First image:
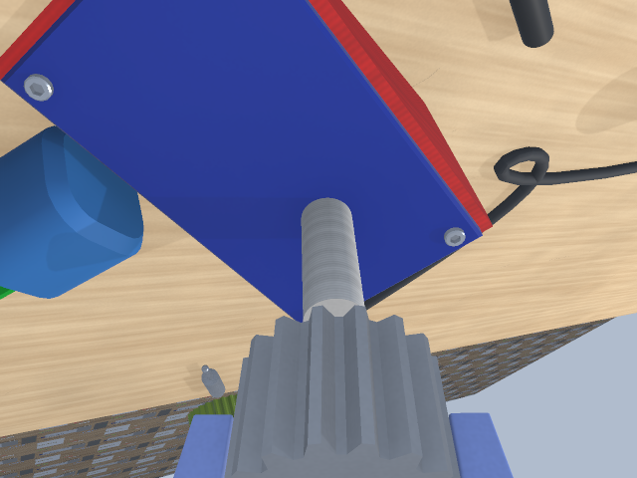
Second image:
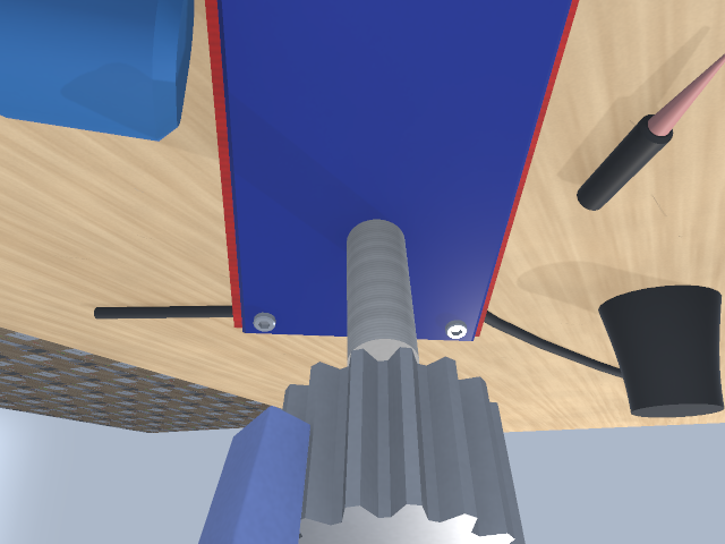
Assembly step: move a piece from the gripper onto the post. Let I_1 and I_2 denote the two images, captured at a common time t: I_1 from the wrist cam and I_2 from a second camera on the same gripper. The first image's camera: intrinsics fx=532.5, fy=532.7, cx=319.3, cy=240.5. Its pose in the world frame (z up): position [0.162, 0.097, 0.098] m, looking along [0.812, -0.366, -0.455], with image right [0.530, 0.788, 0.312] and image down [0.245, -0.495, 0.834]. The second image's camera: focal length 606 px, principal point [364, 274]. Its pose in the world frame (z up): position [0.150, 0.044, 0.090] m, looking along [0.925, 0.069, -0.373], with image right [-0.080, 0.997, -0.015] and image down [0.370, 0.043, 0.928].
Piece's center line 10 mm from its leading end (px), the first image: [340, 423]
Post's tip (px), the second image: [383, 363]
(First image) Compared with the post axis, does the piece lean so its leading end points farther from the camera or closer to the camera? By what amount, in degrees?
0°
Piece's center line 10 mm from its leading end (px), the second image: [388, 482]
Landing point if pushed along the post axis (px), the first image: [335, 320]
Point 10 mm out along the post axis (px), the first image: [338, 362]
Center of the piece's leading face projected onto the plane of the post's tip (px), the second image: [383, 363]
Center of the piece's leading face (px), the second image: [387, 423]
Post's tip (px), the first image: [334, 320]
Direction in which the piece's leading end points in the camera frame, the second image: [0.01, -0.63, 0.77]
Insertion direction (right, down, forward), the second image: [-0.02, -0.66, 0.75]
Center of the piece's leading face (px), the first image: [339, 372]
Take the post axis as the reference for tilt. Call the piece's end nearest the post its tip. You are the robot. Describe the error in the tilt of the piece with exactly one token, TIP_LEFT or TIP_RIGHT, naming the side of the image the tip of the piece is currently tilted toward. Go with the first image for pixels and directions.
TIP_RIGHT
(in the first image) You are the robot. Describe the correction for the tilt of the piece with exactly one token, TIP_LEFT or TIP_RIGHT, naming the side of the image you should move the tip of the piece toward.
TIP_LEFT
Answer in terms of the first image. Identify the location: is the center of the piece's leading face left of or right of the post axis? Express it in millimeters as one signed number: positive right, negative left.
0.1
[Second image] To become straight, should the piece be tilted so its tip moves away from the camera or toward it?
It should be tilted so its tip moves toward the camera.
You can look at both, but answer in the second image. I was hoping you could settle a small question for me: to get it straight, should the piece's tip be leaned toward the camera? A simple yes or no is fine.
Yes
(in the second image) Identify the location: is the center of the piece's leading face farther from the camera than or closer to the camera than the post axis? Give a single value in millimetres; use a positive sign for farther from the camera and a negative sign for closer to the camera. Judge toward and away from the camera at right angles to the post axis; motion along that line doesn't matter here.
0.1
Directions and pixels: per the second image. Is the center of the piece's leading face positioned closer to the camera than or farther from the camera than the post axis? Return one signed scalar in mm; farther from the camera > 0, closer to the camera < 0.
0.1
